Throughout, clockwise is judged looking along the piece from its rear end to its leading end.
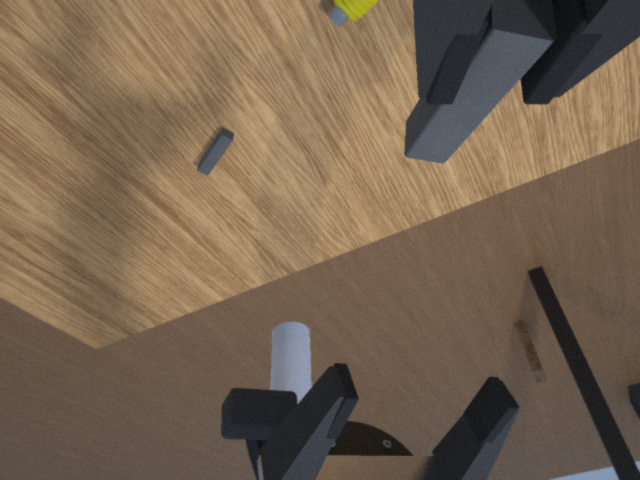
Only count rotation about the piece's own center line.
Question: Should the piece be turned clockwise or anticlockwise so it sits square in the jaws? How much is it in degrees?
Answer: 6 degrees anticlockwise
